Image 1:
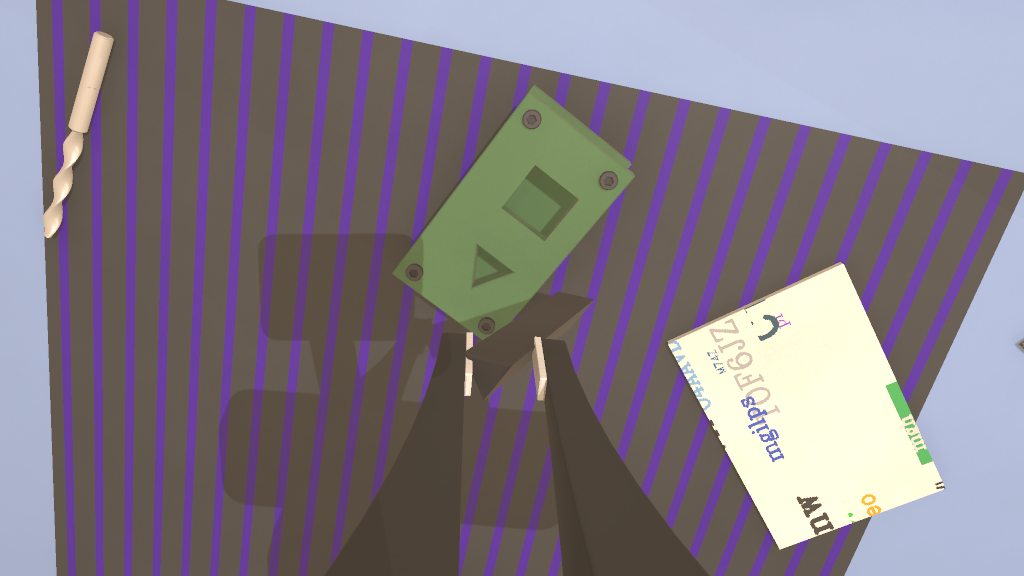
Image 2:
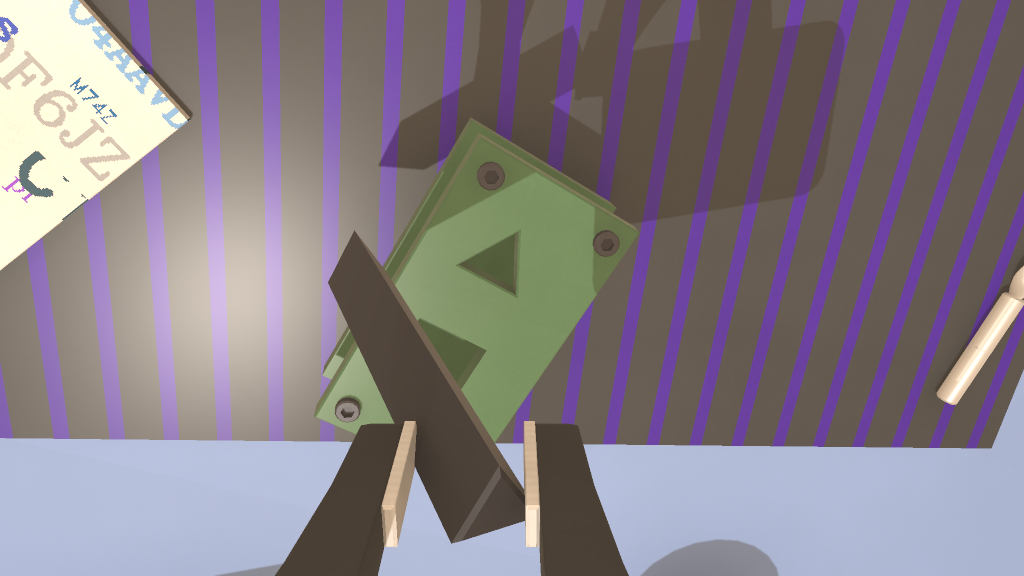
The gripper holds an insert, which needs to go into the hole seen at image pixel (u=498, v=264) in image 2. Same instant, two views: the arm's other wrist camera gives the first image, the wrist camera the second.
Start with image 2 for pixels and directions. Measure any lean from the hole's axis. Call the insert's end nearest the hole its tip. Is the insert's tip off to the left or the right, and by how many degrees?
The left, 16°
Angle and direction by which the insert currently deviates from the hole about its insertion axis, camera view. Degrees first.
32° counterclockwise
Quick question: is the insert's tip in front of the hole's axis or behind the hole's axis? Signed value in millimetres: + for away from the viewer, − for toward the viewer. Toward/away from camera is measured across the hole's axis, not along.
-7
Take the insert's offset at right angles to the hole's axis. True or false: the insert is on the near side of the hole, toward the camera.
True
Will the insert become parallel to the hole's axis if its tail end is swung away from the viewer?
no
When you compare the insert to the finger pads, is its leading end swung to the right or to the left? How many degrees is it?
left, 24°
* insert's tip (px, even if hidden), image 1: x=575, y=305
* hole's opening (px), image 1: x=487, y=268
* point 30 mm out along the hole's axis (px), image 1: x=473, y=303
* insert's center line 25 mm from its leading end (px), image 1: x=549, y=325
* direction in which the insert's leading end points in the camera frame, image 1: [0.36, -0.19, 0.91]
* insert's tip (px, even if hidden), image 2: x=356, y=260
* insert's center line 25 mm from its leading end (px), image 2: x=392, y=324
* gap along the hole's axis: 9 mm
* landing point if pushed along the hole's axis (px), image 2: x=358, y=246
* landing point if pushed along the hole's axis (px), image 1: x=575, y=295
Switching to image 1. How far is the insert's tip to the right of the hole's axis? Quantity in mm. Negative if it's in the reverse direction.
29
